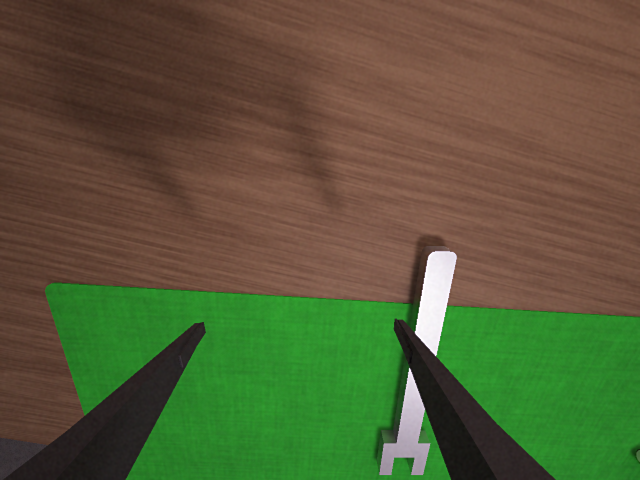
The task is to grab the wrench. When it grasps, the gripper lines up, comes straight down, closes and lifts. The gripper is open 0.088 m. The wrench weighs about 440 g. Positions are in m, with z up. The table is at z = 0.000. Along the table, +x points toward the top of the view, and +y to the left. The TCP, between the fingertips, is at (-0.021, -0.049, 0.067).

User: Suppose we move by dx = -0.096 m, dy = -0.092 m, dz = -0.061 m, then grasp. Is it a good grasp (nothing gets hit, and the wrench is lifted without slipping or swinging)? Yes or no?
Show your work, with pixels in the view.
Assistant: Open fingertips: (366, 376) and (472, 374)
Their height above the table: 0.006 m
Way in: clear.
The fingers overlap it by 0.005 m from their tips.
Width at the pads: 0.019 m
Once gripped, the pads press on it head-on.
Weight: about 440 g
Center of mass: (414, 387), 0.014 m horizontally from the middle of where it's gripped
The pads can hold that.
Answer: Yes

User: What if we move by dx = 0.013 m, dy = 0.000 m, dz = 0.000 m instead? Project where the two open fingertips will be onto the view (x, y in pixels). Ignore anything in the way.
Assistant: (200, 303) and (396, 300)

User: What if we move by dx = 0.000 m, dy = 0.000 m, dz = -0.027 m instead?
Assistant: (225, 296) and (380, 293)
